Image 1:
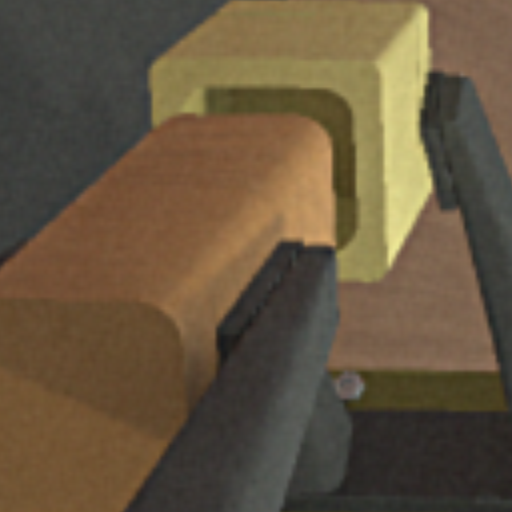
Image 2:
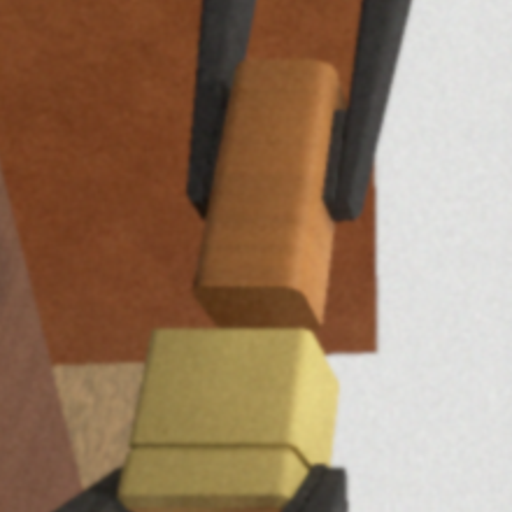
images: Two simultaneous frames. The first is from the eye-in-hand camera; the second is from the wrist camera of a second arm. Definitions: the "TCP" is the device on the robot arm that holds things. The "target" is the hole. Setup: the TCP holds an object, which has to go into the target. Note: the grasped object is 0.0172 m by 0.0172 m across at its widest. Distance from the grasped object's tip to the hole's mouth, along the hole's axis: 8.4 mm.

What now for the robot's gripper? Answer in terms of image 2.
It's lined up and straight, so slide it straight in.

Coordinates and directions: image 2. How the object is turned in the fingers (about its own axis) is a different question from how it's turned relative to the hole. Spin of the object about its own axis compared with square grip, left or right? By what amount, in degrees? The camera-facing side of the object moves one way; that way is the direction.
0°

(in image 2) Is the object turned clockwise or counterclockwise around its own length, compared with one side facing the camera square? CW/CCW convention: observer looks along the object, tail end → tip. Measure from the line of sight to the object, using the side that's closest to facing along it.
clockwise
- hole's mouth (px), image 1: (270, 170)
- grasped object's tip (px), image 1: (244, 200)
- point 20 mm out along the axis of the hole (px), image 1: (207, 245)
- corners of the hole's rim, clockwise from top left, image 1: (179, 85), (352, 88), (359, 254), (189, 251)
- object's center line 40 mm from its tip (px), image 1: (84, 392)
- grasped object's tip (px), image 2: (258, 310)
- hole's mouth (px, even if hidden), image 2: (251, 360)
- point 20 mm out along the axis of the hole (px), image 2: (269, 246)
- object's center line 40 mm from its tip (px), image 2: (291, 104)
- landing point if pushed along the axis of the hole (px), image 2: (250, 359)
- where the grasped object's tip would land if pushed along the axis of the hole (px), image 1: (269, 171)
